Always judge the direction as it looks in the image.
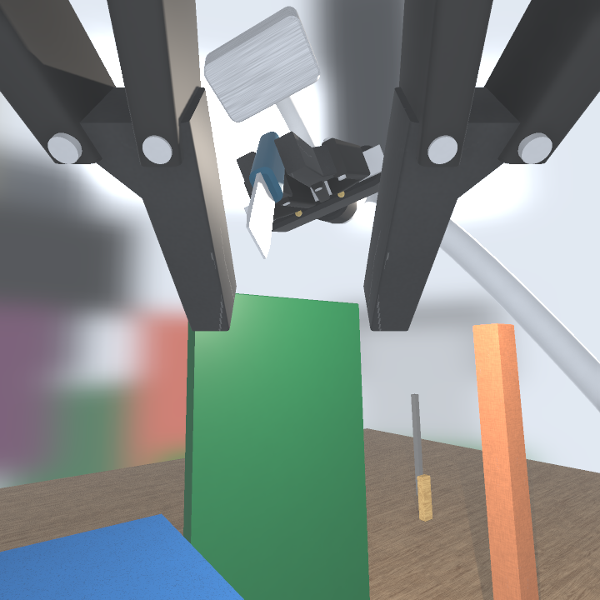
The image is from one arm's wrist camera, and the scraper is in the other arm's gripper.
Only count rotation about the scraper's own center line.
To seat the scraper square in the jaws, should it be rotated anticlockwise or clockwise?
Anticlockwise
